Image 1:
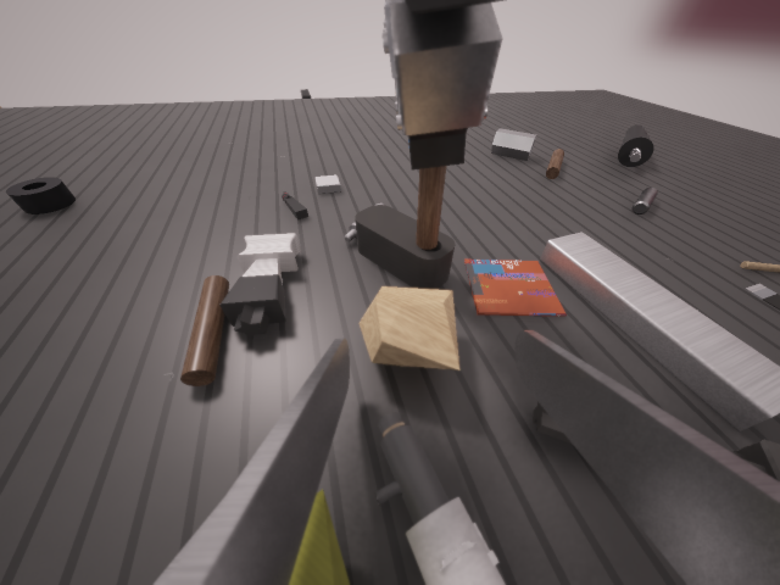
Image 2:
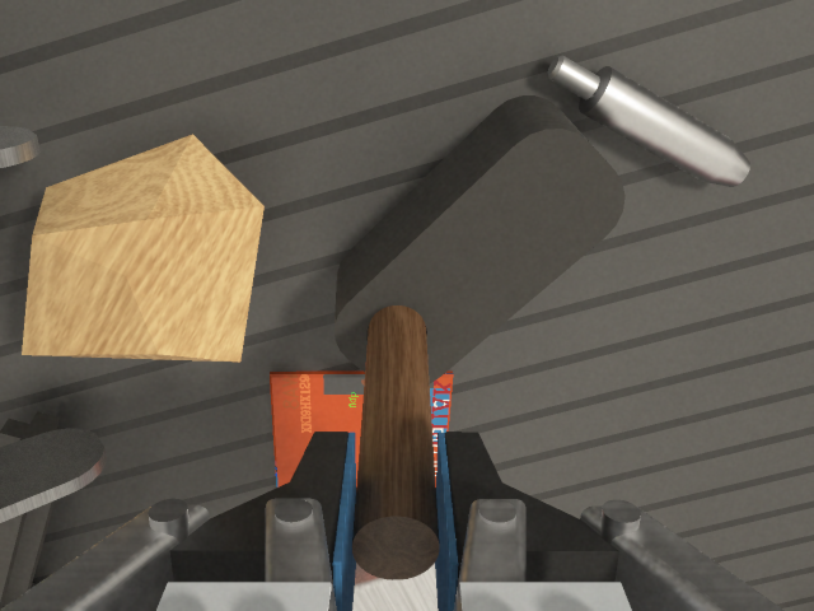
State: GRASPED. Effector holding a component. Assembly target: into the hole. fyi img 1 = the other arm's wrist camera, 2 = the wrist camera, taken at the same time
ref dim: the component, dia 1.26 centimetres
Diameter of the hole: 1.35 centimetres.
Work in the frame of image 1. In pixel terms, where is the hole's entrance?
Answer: (430, 244)

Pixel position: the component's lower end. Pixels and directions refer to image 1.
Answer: (426, 242)

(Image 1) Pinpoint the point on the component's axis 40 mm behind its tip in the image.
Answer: (432, 177)

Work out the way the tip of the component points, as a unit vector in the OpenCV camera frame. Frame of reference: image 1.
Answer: [-0.01, 0.68, 0.73]

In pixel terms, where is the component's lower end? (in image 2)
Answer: (397, 330)

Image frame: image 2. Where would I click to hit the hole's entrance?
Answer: (397, 335)

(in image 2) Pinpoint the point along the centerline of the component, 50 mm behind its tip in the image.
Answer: (396, 489)

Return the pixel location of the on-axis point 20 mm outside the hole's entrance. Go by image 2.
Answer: (401, 388)

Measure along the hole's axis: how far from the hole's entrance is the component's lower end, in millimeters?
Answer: 1.7 mm

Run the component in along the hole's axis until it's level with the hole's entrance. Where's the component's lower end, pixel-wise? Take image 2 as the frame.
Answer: (396, 326)

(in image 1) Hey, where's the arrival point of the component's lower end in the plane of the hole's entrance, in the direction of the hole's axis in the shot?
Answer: (426, 244)

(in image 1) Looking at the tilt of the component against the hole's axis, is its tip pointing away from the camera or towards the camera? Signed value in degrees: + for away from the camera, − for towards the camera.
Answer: 3

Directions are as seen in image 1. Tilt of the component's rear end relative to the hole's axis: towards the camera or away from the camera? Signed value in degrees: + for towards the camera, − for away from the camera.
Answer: 3

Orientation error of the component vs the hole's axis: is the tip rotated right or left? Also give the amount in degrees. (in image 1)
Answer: Right, 1°

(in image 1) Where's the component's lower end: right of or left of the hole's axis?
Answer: Left

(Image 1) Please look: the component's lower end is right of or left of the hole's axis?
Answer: Left

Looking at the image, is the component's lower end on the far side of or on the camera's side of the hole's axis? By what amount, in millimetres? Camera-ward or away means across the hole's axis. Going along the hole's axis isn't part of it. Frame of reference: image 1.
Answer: Camera's side, 0.4 mm
